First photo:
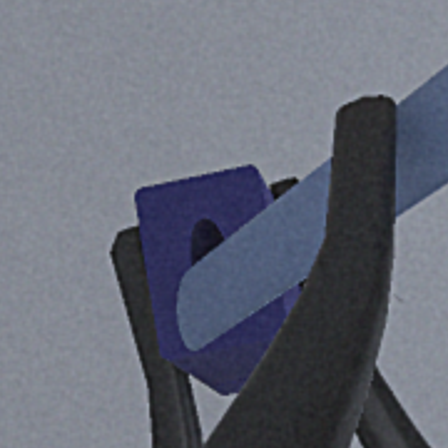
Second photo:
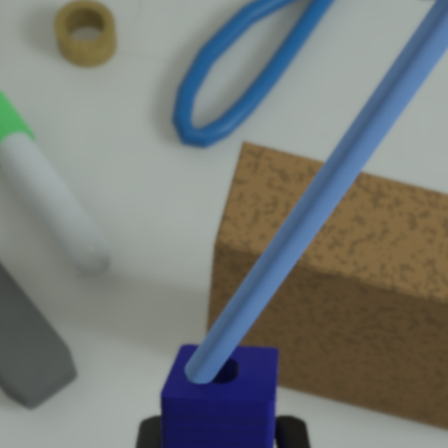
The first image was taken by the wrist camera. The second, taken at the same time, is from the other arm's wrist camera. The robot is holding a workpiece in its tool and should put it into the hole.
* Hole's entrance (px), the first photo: (210, 260)
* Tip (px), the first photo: (192, 310)
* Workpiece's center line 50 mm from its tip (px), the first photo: (435, 132)
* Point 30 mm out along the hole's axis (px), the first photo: (148, 190)
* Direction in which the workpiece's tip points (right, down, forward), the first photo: [-0.51, 0.34, 0.79]
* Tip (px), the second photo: (199, 373)
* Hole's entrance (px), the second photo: (223, 370)
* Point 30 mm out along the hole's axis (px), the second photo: (226, 115)
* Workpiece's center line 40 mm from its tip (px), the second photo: (413, 65)
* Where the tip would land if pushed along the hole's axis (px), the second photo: (199, 384)
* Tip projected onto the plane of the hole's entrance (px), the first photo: (194, 312)
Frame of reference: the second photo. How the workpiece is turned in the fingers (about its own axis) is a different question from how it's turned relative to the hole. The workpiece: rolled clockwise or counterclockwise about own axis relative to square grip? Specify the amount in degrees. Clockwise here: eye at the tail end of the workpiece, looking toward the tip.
Counterclockwise, 2.1°
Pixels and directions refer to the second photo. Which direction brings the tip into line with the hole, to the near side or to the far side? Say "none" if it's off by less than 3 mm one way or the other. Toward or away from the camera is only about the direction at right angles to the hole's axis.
Far side
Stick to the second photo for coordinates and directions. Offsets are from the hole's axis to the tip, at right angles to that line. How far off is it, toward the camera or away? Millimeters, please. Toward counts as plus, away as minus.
+4.9 mm
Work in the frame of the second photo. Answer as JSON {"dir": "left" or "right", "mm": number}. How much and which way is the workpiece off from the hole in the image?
{"dir": "left", "mm": 3.1}
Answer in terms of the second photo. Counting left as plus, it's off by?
3.1 mm
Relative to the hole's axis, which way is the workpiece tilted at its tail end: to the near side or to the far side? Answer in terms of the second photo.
Near side
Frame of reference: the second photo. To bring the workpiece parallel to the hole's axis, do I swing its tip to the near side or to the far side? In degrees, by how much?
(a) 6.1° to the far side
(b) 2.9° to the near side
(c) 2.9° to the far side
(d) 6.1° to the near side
b
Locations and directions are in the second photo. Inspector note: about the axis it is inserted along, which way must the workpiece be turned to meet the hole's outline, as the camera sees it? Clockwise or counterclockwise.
counterclockwise
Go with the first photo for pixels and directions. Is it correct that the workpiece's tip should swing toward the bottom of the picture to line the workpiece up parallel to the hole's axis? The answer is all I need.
No
